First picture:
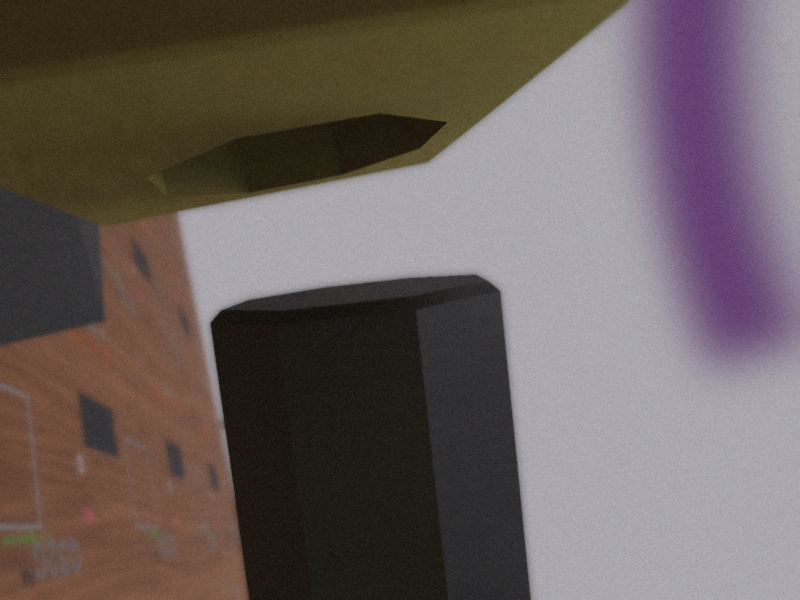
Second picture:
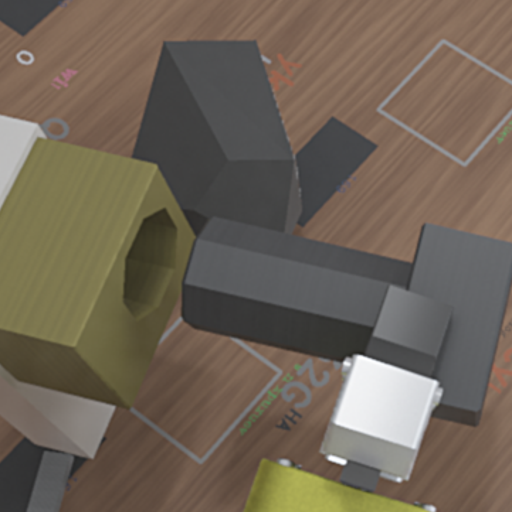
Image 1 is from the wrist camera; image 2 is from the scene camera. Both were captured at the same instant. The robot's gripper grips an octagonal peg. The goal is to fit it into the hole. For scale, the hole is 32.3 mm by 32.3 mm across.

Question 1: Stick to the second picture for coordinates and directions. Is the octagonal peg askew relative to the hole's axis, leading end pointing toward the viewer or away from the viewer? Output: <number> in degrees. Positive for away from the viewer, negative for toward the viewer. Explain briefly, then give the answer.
Leading end at [199, 272]
50 mm back along its center line: [366, 310]
If it were straight, that would be at [362, 312]
The difference has a component of 4.9 px away from the viewer
At about 0.84 px/mm, that's 4.9 / 0.84 = 5.8 mm
Its back end leans asin(5.8 / 50) = 7° that way, so its leading end points toward the viewer
Answer: -7

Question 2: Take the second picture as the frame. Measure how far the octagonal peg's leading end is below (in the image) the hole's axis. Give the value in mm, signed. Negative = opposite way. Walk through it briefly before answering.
Leading end at [199, 272], hole at [151, 264]
Gap along the axis ≈ 16.2 mm
Pushed straight in, it lands at [147, 259]
Its miss has a component of 3.6 px toward the top of the picture
Scale that way ≈ 3.38 px/mm
Offset = 3.6 / 3.38 = 1.1 mm
Answer: -1.1

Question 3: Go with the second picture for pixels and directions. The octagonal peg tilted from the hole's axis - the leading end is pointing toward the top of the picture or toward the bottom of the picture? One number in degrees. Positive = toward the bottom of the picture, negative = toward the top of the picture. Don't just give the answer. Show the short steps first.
Leading end at [199, 272]
50 mm back along its center line: [366, 310]
If it were straight, that would be at [362, 312]
The difference has a component of 2.2 px toward the top of the picture
At about 3.43 px/mm, that's 2.2 / 3.43 = 0.6 mm
Its back end leans asin(0.6 / 50) = 1° that way, so its leading end points toward the bottom of the picture
Answer: 1

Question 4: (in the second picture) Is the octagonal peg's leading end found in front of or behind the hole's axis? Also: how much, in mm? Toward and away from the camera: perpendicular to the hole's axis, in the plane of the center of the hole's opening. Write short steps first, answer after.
The second picture: leading end at [199, 272], hole at [151, 264]
The first picture: leading end at [358, 290], hole at [301, 161]
Let g be the gap along the axis, d the offset away from the second picture's camera, and s the offset downward in the second picture
s ≈ -1.1 mm
In the second picture it looks 13.6 mm out along the axis: 0.91 g + 0.41 d = 13.6
In the first picture it looks 3.1 mm across the axis (right is positive): -0.96 d - 0.29 s = 3.1
Solving: g = 16.3 mm, d = -2.9 mm
Answer: In front, 2.9 mm

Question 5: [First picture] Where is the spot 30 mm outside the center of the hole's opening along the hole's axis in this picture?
[359, 409]

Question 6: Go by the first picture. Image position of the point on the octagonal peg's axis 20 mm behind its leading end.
[377, 453]

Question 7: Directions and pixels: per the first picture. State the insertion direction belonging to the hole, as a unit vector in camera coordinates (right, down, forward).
[-0.22, -0.97, -0.06]

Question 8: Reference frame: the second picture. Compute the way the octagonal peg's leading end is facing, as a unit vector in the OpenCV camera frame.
[-0.97, -0.23, -0.02]

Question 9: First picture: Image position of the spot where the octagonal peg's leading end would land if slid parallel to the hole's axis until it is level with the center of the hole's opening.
[327, 156]
